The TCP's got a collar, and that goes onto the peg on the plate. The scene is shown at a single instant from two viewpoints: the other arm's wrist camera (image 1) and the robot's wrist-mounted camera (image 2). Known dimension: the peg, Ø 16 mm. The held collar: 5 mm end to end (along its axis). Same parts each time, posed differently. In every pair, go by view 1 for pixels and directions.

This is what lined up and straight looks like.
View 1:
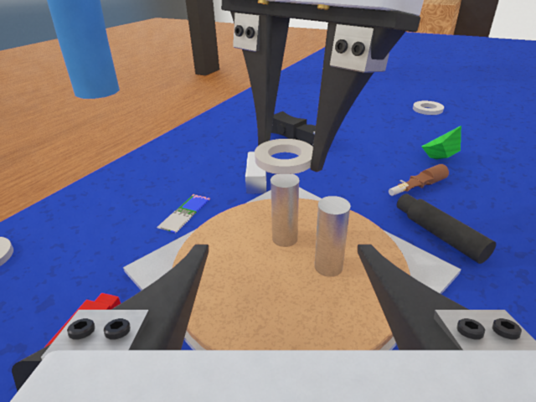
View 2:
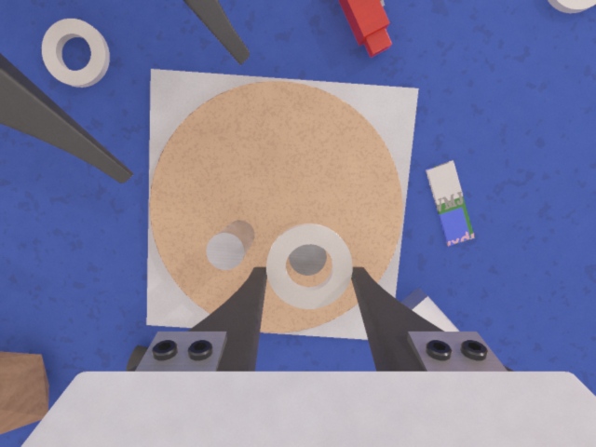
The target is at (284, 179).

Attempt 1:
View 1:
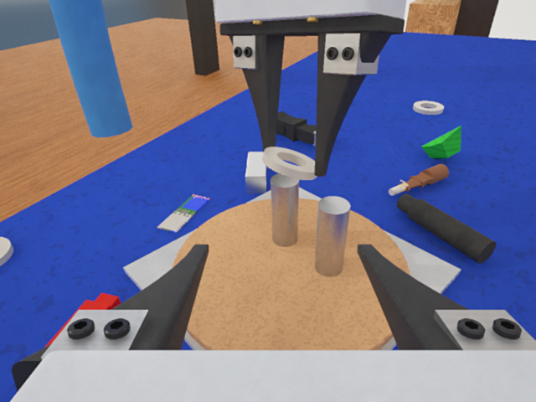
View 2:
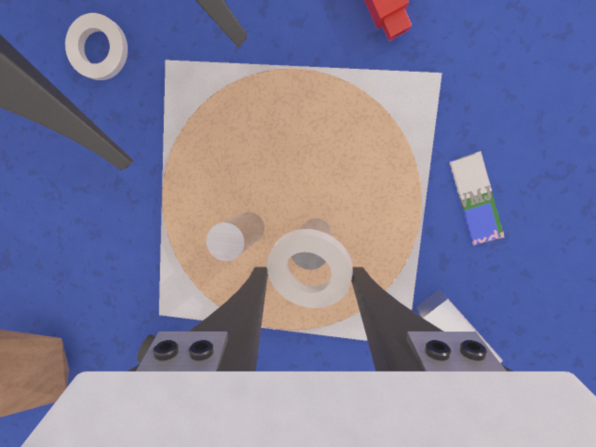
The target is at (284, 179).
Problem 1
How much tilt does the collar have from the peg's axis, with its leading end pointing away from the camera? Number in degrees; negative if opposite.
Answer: -9
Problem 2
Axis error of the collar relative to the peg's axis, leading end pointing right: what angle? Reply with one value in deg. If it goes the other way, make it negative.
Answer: -18
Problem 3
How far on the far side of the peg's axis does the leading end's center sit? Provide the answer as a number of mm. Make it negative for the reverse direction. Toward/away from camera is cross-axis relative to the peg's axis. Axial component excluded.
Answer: 4.4
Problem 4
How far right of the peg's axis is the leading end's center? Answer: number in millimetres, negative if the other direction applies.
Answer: 2.6
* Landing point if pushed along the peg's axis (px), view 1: (289, 176)
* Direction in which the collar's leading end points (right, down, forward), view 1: [-0.29, 0.86, 0.42]

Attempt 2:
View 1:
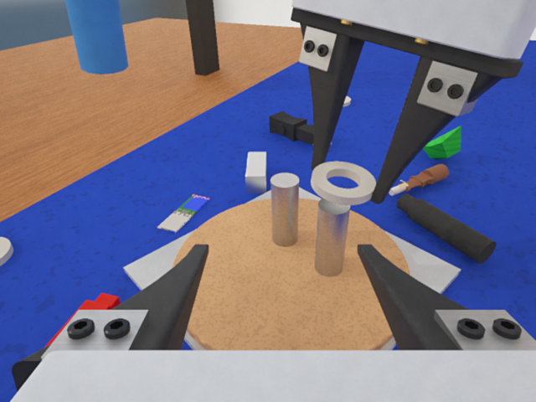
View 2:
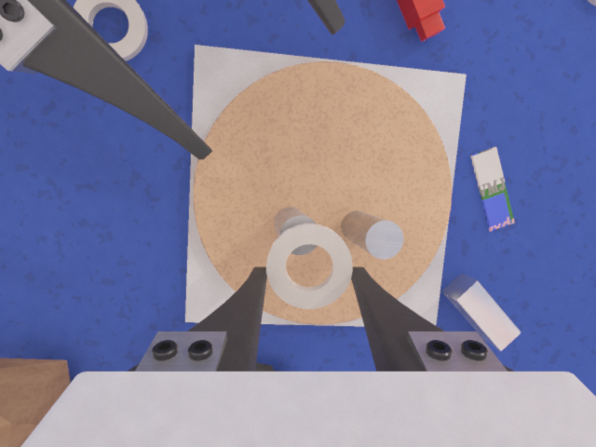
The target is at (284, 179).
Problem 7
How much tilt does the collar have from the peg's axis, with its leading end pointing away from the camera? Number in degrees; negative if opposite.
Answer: 3
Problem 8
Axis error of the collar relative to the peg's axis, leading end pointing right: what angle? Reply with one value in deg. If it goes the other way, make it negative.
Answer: -5
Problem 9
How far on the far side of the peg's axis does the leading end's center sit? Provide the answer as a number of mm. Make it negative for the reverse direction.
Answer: -12.1
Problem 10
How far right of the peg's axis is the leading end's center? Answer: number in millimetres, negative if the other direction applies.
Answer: 30.6
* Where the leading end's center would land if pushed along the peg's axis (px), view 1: (341, 194)
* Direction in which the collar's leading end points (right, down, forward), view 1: [-0.06, 0.79, 0.61]

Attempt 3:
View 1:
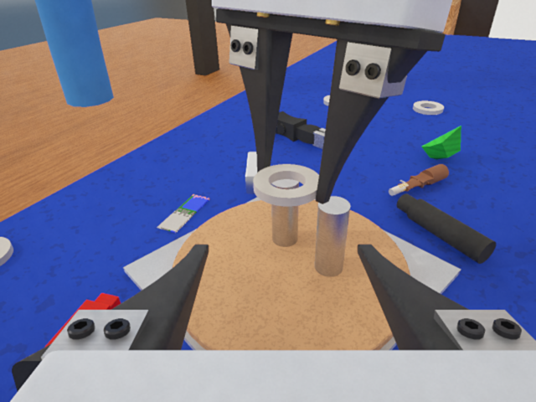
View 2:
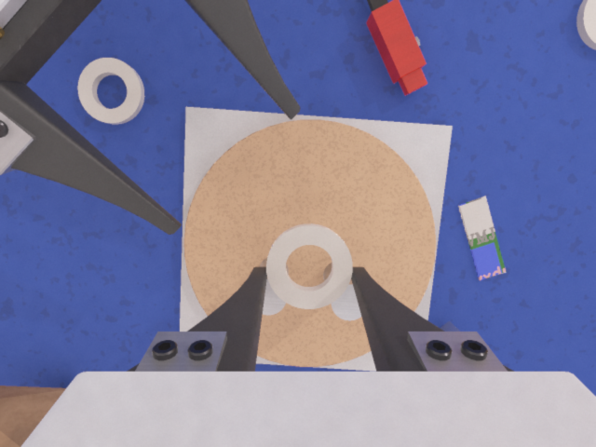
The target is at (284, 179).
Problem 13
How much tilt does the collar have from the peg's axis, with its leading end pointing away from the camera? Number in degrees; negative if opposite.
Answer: -1
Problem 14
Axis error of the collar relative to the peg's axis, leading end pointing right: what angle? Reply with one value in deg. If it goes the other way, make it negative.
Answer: -1
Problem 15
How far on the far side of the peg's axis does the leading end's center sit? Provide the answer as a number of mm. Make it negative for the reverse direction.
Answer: -26.3
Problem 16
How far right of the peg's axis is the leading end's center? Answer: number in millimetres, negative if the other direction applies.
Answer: 1.1
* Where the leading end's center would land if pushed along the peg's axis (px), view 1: (286, 206)
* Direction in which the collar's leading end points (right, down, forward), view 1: [0.01, 0.84, 0.54]

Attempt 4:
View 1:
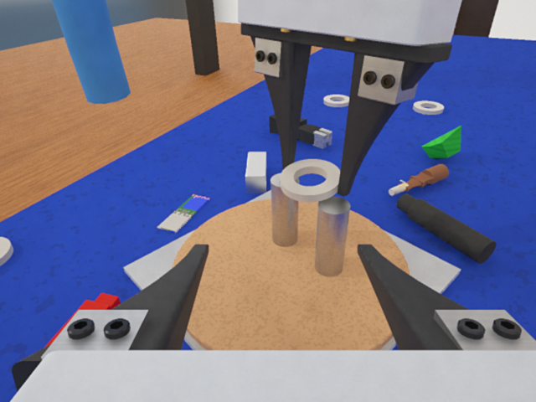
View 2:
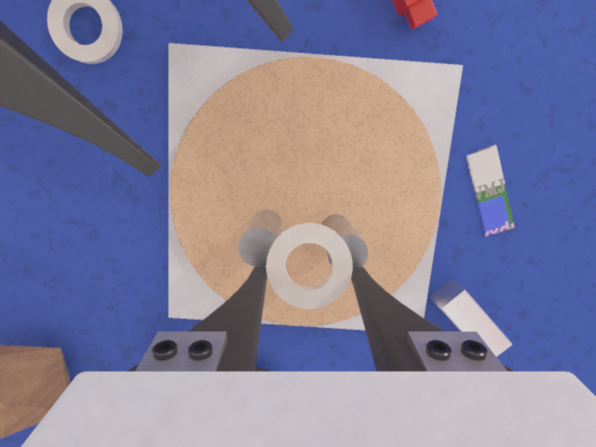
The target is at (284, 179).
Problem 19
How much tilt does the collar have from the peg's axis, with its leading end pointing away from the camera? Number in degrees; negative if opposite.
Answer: 6
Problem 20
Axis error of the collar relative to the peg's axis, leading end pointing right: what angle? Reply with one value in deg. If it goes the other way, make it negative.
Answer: 5
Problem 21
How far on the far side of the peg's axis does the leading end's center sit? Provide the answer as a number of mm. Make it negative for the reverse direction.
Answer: -6.7
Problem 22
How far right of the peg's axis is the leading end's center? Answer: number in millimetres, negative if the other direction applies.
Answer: 14.1
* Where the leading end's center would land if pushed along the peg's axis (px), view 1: (310, 186)
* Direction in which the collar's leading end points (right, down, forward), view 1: [0.11, 0.77, 0.63]

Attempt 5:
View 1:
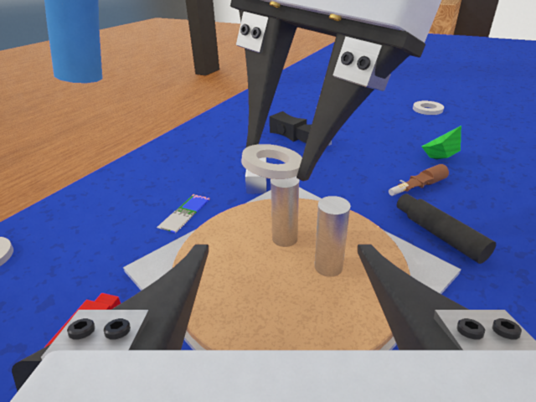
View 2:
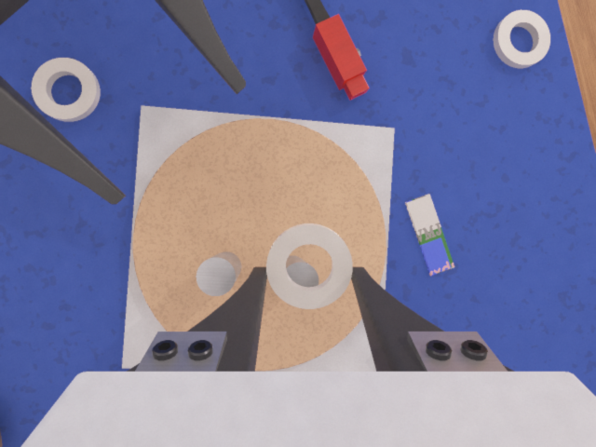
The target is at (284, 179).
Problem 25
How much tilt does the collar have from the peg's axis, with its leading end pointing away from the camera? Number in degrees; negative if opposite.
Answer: -3
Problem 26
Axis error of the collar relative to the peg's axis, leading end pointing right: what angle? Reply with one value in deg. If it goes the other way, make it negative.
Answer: -10
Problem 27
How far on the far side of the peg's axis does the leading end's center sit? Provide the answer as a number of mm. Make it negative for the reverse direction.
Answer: -4.4
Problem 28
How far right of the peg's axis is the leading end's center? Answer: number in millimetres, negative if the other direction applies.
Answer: -7.0
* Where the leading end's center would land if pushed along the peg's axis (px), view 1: (272, 184)
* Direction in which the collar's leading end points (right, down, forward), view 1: [-0.14, 0.85, 0.51]
